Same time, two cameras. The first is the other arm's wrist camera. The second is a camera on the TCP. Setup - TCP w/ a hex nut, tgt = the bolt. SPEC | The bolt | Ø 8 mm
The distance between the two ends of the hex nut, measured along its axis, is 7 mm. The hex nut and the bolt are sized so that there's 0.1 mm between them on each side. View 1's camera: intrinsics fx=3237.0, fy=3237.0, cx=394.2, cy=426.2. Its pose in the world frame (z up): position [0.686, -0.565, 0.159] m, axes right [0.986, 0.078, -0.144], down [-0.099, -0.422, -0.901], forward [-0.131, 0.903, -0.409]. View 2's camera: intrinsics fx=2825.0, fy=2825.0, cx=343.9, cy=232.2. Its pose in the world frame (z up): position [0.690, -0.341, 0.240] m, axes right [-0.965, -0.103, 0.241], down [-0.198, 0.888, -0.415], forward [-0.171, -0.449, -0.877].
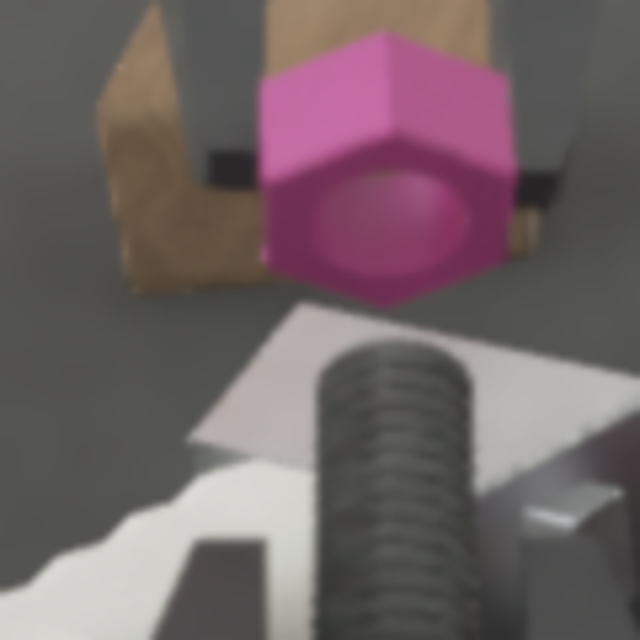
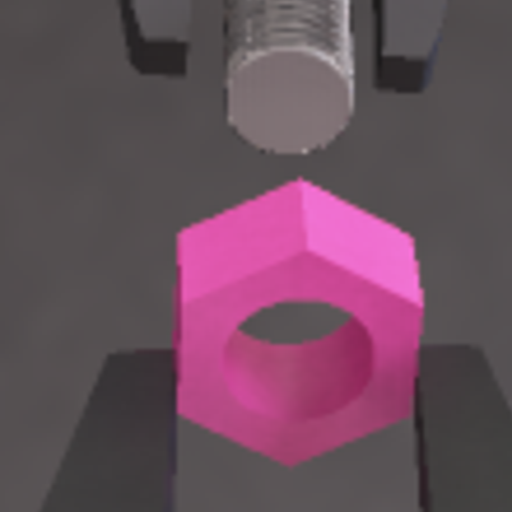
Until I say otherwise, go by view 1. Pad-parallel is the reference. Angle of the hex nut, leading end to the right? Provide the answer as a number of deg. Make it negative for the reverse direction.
3
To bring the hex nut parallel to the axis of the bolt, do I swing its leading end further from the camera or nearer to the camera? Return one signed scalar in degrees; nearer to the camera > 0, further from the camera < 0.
1
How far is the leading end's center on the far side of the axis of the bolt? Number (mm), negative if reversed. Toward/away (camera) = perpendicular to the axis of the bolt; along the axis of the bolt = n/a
3.6
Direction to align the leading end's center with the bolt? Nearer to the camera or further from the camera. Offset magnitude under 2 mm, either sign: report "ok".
nearer
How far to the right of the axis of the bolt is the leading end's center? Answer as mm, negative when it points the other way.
-0.3
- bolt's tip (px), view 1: (394, 383)
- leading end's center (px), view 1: (388, 224)
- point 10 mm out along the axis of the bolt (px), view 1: (394, 226)
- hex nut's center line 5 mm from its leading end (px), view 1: (383, 152)
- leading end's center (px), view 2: (290, 285)
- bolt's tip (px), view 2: (288, 102)
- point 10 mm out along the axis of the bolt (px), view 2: (290, 200)
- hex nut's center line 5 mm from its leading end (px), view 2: (296, 340)
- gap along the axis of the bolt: 13.1 mm
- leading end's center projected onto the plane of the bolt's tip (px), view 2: (288, 153)
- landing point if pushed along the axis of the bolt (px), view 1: (388, 427)
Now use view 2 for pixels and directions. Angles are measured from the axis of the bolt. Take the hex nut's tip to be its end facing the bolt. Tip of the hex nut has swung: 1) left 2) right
1
